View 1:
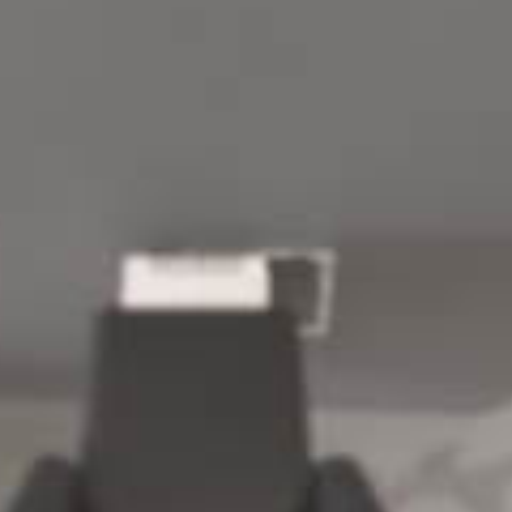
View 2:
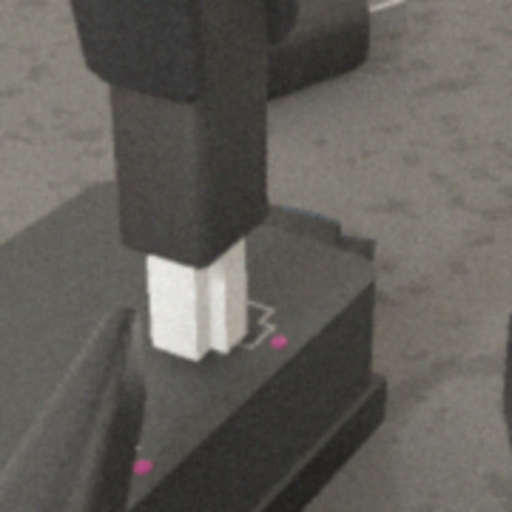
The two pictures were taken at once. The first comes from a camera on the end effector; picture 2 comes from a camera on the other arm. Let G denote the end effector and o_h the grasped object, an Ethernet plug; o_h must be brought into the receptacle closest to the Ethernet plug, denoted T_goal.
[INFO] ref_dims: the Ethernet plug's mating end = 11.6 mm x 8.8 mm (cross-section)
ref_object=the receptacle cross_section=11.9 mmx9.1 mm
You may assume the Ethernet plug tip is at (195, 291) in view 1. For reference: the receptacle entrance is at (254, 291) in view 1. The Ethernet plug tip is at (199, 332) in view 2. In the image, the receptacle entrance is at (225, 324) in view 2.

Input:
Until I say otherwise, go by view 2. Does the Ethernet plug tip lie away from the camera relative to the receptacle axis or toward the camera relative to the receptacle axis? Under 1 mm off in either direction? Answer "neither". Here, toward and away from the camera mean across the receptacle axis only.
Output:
Toward
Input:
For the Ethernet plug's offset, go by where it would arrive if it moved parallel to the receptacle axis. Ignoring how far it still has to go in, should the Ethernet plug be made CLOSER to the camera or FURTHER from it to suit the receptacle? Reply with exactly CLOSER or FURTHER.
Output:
FURTHER
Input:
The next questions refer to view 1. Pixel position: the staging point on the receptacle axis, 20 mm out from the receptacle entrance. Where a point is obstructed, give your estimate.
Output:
(259, 402)
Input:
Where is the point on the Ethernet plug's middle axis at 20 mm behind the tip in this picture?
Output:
(195, 403)
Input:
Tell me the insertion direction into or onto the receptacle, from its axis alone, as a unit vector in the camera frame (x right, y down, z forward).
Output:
[0.00, -0.55, 0.83]
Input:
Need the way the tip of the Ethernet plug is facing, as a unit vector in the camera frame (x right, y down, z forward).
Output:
[0.00, -0.55, 0.83]
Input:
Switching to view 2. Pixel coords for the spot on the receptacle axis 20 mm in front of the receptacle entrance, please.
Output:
(221, 190)
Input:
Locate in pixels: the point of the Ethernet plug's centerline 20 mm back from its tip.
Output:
(194, 195)
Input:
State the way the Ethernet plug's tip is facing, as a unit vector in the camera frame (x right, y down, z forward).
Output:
[-0.02, 0.80, 0.60]
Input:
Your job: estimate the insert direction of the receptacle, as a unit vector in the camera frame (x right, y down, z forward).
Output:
[-0.02, 0.80, 0.61]
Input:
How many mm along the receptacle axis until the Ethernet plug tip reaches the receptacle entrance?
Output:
1.5 mm
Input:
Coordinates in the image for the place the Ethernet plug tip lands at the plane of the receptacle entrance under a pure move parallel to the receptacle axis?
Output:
(200, 341)
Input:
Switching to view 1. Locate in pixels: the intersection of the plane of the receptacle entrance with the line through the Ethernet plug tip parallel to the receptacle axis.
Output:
(195, 283)
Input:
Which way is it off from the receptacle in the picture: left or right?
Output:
Left
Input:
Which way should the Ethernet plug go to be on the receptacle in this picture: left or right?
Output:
right
